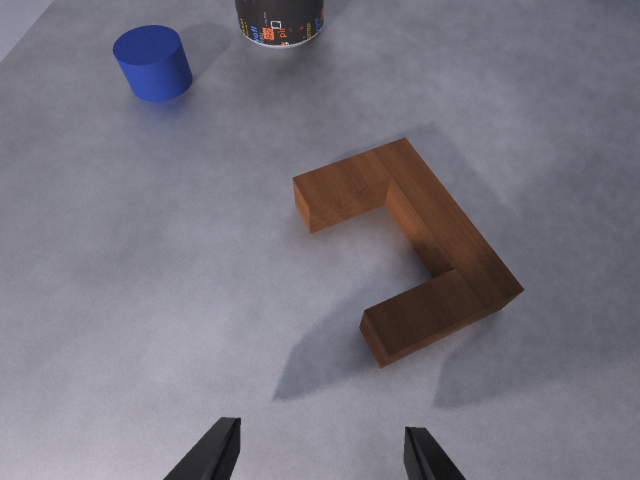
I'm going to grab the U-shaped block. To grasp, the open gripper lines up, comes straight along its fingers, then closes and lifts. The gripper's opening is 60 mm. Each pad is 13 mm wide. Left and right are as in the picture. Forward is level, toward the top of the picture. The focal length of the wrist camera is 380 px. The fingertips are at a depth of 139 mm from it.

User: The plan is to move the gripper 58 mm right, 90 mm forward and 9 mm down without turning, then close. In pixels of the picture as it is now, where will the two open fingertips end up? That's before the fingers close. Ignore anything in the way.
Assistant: (377, 236) and (497, 240)

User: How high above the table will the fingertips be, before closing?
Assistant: 11 mm

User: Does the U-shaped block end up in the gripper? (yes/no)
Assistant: yes
